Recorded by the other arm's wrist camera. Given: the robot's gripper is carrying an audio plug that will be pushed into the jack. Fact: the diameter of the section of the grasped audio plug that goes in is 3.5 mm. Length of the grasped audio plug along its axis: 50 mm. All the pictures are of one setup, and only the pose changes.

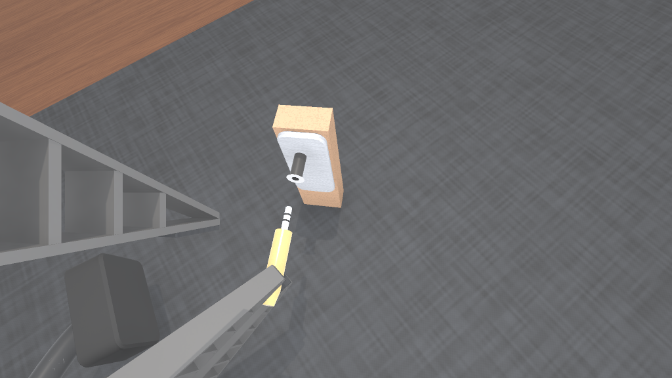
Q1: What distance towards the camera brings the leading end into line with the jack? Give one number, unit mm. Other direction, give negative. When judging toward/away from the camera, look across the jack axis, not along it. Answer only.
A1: 0.0
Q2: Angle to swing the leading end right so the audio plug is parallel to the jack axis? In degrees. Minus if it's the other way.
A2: 1
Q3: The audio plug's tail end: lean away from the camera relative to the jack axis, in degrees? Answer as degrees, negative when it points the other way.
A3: -1
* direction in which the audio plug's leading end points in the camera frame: [0.13, -0.89, 0.44]

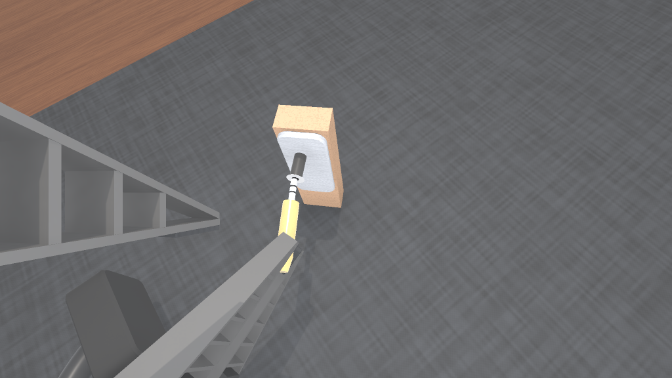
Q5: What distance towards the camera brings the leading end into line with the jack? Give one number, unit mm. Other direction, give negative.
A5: -1.4
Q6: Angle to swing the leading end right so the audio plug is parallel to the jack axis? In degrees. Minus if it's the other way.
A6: 5
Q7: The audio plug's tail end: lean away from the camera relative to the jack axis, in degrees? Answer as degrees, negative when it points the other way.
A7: 1
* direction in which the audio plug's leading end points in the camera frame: [0.07, -0.91, 0.41]

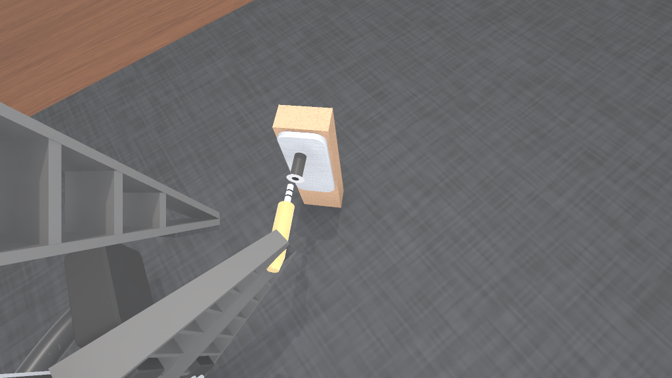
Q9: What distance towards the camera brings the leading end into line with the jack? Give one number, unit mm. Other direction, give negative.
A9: 2.9
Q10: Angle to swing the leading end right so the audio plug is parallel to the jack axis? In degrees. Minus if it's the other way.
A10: 1
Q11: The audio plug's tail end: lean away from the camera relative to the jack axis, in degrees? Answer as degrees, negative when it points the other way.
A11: -11
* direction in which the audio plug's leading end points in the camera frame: [0.09, -0.80, 0.59]

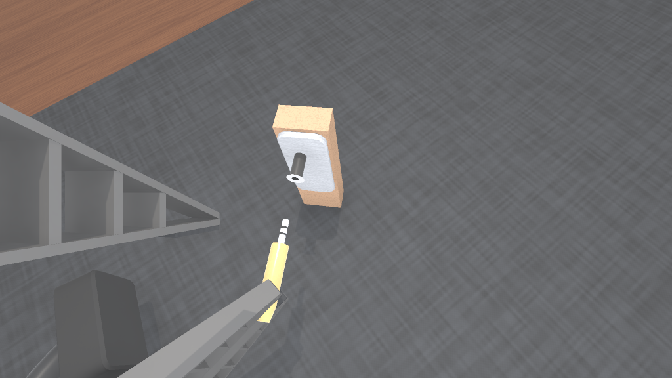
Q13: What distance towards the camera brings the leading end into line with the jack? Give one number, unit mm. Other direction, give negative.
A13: 0.0
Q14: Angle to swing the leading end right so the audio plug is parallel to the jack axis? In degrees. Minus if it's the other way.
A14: 0
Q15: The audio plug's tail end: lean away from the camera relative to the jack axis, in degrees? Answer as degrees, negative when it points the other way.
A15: 0
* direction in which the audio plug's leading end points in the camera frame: [0.14, -0.89, 0.43]

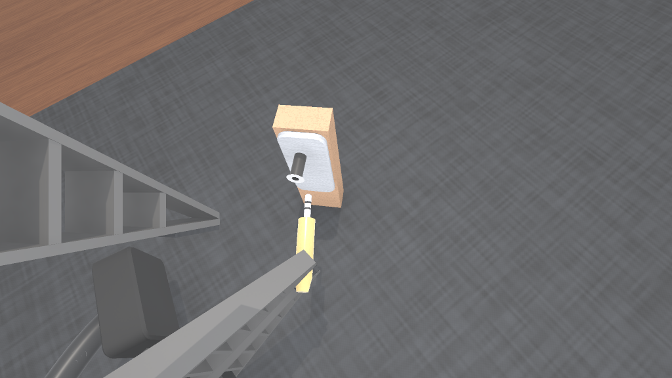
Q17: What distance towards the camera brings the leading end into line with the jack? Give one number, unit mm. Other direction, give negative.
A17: -2.5
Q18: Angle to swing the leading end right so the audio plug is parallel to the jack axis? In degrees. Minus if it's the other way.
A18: 7
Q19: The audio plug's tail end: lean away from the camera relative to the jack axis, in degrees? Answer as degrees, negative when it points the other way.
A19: 2
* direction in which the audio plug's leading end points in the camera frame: [0.03, -0.92, 0.38]

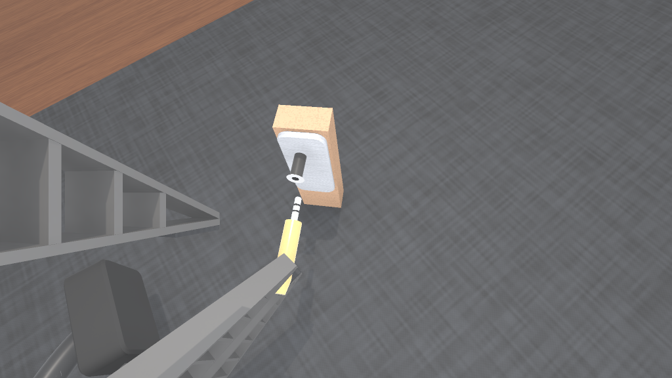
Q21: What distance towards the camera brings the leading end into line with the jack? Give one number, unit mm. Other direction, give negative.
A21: -1.2
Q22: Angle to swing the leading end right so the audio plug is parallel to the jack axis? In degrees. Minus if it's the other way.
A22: 1
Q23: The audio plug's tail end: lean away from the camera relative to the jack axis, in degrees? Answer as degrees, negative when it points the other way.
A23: 3
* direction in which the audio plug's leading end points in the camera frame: [0.14, -0.91, 0.39]

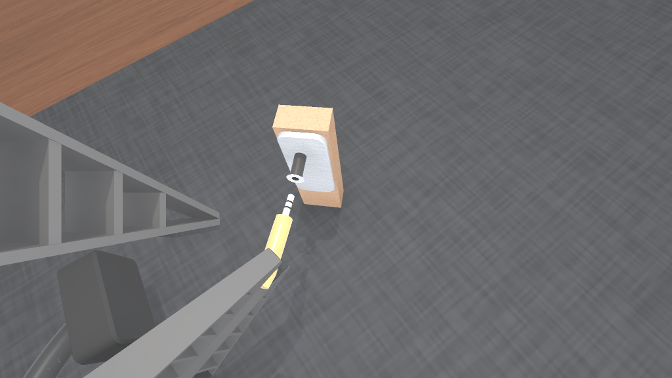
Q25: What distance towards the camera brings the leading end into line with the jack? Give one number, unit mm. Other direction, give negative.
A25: -0.3
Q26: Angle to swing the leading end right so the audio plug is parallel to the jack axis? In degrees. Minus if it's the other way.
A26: -4
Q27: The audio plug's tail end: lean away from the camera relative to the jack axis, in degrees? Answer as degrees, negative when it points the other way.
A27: -4
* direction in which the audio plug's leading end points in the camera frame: [0.20, -0.84, 0.50]

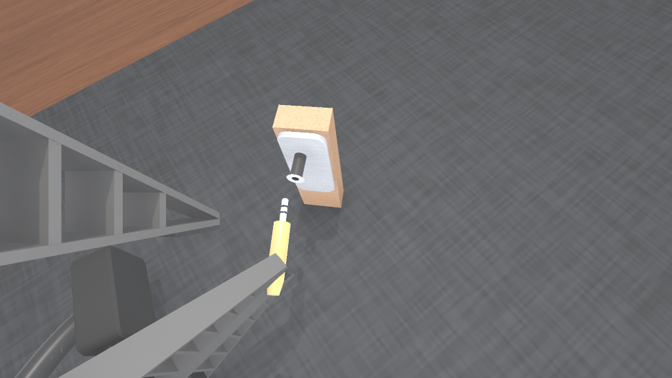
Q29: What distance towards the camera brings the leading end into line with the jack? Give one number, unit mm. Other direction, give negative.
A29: 2.4
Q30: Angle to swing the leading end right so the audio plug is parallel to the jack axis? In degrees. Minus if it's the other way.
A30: 5
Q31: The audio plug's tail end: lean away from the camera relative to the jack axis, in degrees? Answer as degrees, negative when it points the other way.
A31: 1
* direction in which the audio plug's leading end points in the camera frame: [0.06, -0.91, 0.40]
